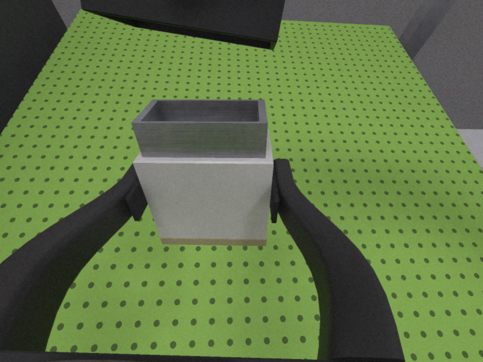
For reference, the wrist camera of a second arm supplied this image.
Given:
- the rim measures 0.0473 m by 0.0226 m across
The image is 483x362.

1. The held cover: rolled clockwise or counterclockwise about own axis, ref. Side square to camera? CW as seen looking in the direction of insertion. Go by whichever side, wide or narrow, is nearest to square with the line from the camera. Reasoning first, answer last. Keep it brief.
Across its leading end, its midline runs from (112, 20) to (275, 47)
Square to the camera, that would run from (100, 15) to (271, 48)
So it's rolled about 16° clockwise
Answer: clockwise
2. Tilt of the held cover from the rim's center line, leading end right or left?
left
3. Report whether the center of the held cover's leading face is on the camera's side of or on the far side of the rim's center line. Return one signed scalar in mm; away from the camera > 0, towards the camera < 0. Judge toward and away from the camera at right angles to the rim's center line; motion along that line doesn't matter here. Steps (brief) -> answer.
Leading end at (193, 33), rim at (203, 110)
Gap along the axis ≈ 24.9 mm
Pushed straight on, it lands at (202, 110)
Its miss has a component of 0.4 px towards the camera
Scale that way ≈ 1.02 px/mm
Offset = 0.4 / 1.02 = 0.4 mm
Answer: -0.4
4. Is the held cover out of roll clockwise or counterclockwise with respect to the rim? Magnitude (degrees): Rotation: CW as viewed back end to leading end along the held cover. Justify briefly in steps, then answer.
Across its leading end, its midline runs from (112, 20) to (275, 47)
Matched to the rim, that would run from (108, 18) to (274, 47)
So it's rolled about 5° clockwise
Answer: clockwise, 5°
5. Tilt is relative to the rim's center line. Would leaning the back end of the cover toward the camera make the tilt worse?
No
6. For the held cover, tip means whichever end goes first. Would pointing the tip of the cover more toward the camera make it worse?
Yes
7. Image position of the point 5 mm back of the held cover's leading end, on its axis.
(194, 14)
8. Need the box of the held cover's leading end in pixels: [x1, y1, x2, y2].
[81, 10, 277, 50]
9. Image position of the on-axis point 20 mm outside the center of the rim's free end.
(197, 50)
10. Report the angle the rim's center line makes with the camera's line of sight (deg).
68°
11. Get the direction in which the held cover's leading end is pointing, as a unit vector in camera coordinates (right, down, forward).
[-0.15, 0.88, 0.44]
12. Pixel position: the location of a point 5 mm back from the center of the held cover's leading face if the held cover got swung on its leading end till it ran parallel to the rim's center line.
(190, 13)
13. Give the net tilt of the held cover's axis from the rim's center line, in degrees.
15°
